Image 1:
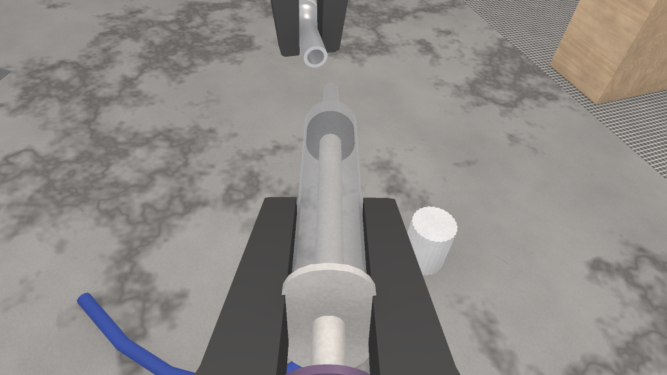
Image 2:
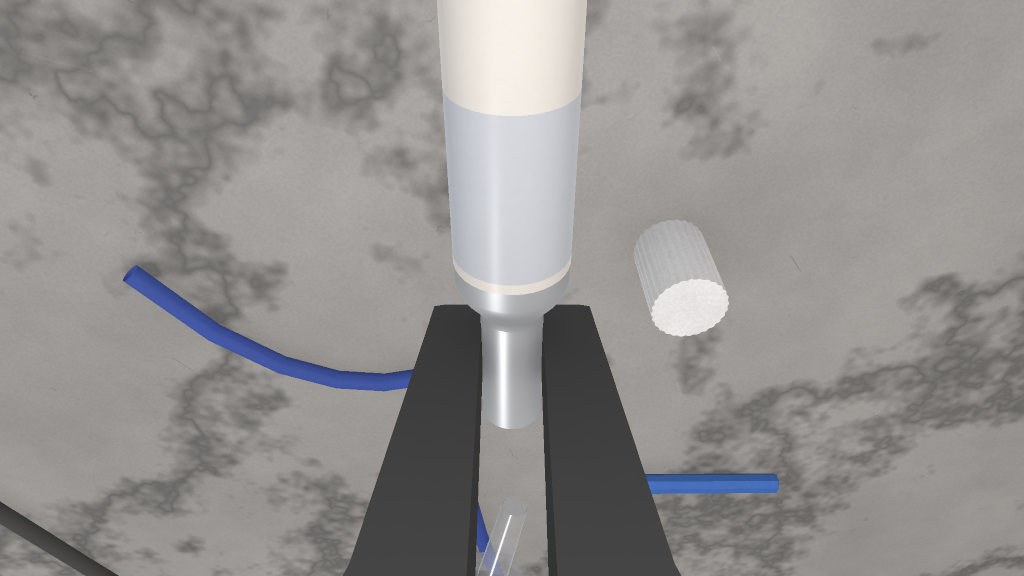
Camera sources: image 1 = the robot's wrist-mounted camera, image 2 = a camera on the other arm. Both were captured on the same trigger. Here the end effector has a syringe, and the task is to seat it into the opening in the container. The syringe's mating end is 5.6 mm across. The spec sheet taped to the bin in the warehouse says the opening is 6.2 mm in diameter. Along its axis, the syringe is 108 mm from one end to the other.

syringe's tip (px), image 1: (330, 88)
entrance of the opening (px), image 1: (315, 57)
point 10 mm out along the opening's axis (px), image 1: (321, 72)
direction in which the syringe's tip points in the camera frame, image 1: [0.00, -0.62, 0.78]
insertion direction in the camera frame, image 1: [-0.22, -0.71, 0.67]
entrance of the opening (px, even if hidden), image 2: (511, 407)
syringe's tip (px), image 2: (515, 506)
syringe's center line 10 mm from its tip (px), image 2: (502, 543)
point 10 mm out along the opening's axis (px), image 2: (511, 447)
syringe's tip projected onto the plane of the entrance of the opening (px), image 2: (515, 417)
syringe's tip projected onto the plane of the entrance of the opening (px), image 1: (317, 51)

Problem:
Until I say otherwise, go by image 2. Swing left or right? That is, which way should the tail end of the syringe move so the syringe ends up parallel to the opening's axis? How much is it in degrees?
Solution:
13° right

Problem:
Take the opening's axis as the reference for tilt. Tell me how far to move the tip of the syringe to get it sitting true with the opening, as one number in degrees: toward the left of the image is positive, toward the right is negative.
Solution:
13°

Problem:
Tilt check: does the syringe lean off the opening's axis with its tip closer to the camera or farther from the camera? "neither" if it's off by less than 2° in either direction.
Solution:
farther

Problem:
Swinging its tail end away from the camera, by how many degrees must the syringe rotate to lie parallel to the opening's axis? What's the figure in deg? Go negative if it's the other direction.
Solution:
8

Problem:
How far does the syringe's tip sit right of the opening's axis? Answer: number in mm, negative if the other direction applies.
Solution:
0.5

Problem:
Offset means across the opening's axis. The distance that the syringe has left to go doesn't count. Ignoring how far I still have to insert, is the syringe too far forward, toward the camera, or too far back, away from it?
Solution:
It's too far forward.
